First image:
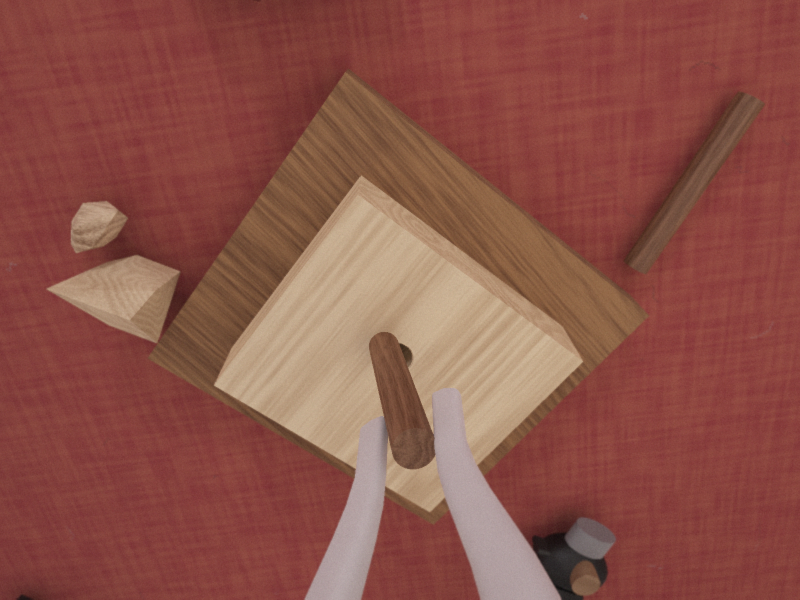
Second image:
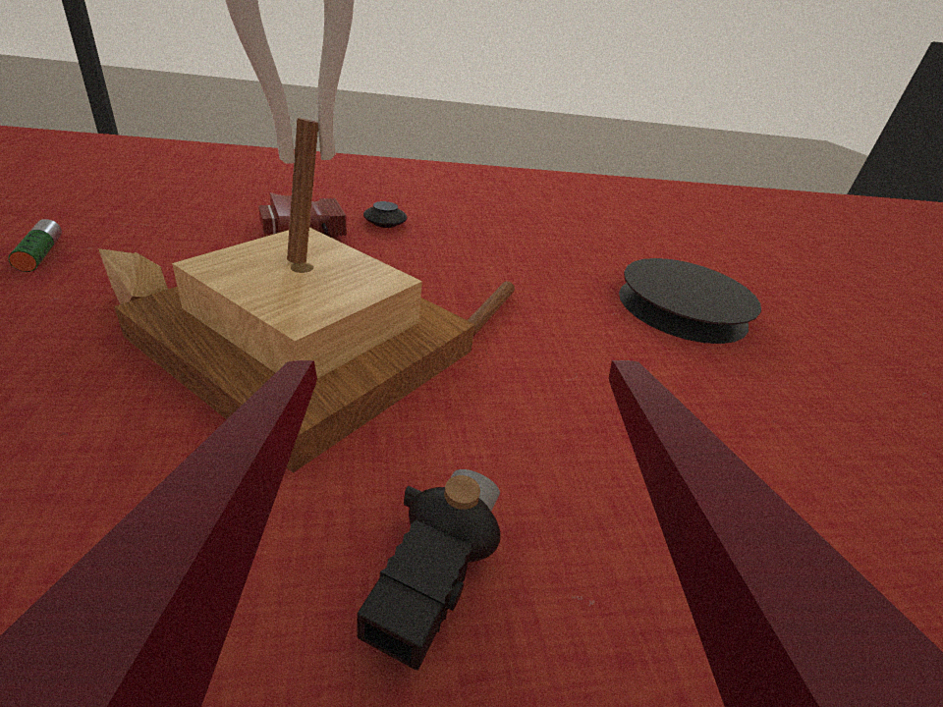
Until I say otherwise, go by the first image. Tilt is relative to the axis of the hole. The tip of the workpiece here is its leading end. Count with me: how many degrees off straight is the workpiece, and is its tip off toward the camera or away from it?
10 degrees, away from the camera.
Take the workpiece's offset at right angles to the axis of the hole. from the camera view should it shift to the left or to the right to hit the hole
to the right
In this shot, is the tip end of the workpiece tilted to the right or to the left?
It's tilted to the left.
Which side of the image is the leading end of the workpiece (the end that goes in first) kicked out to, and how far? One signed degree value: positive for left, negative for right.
6°
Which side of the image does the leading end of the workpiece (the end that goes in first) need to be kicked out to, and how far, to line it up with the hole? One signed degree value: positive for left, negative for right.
-6°
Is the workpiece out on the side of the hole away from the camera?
No
